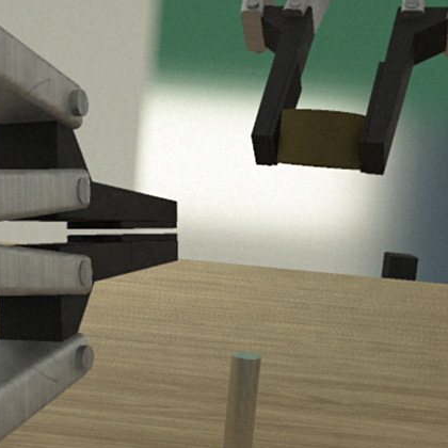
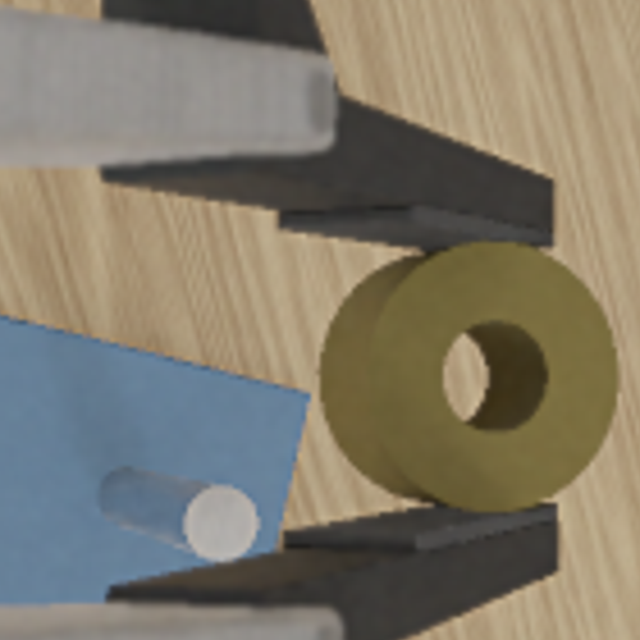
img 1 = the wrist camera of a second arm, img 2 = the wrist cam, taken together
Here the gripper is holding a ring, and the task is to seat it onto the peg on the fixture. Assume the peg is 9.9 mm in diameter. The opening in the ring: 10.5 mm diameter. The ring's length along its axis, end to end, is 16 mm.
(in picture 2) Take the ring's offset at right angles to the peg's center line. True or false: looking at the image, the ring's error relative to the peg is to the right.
True

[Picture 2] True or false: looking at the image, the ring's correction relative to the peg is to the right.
False

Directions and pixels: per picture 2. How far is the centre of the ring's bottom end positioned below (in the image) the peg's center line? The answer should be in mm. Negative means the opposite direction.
-19

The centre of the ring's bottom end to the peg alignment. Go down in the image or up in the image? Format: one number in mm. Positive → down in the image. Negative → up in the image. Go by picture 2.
19

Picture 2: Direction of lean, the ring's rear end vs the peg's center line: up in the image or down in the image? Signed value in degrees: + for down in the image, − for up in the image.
0

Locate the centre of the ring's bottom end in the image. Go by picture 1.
(318,166)

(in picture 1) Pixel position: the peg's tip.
(246,355)

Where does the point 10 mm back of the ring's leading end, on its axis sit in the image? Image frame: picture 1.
(322,133)

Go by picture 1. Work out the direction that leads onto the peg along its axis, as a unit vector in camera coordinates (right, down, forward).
[-0.09, 0.99, 0.14]

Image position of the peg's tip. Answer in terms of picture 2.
(221,523)

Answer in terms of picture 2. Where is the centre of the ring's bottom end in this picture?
(438,377)

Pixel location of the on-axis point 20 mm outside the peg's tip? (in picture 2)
(259,534)

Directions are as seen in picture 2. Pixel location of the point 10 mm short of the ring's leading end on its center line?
(474,377)

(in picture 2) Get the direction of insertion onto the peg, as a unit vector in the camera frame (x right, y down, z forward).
[-0.42, -0.06, 0.91]

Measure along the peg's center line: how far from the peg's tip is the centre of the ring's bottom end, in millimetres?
64 mm

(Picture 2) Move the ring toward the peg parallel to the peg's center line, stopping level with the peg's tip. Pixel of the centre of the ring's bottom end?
(274,380)

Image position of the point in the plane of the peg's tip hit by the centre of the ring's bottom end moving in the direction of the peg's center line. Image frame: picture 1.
(296,369)

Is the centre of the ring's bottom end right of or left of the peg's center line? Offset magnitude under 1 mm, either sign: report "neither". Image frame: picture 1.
right
